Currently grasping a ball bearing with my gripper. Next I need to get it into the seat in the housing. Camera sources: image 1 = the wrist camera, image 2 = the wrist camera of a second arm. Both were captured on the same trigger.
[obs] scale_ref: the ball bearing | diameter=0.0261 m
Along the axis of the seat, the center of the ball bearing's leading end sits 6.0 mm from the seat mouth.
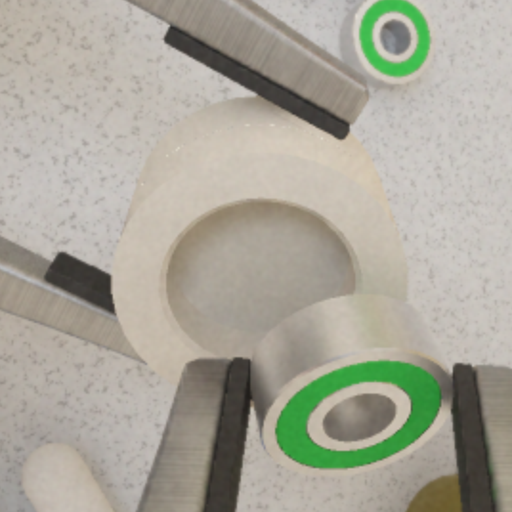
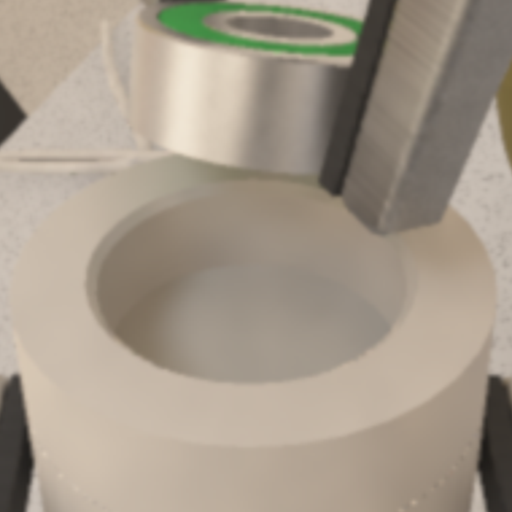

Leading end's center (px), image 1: (342, 362)
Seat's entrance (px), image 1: (261, 290)
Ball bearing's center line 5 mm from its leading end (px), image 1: (351, 390)
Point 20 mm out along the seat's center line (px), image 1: (262, 378)
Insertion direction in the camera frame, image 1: [-0.06, -0.45, 0.89]
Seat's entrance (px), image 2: (249, 269)
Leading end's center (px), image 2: (267, 128)
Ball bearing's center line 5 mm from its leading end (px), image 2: (273, 75)
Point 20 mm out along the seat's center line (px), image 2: (245, 60)
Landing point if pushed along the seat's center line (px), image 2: (268, 182)
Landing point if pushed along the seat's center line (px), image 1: (338, 337)
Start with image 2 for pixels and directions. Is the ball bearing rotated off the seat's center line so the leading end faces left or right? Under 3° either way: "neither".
Left
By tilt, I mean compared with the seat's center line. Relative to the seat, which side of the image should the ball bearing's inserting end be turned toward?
Right
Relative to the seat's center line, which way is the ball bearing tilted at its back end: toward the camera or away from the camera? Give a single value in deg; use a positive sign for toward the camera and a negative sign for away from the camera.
-15
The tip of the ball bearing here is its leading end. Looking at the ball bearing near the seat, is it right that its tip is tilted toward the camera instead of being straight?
Yes
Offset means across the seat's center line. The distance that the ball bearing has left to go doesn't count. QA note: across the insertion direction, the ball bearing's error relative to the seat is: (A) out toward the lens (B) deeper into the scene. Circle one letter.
B
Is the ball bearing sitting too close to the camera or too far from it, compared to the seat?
Too far
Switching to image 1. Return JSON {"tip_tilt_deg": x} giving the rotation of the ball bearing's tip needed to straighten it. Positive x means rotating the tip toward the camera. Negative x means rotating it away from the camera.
{"tip_tilt_deg": -14}
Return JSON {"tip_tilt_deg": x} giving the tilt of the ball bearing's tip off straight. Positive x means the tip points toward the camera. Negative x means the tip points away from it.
{"tip_tilt_deg": 14}
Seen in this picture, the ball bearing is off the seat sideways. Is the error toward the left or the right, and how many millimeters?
Toward the right, 10 mm
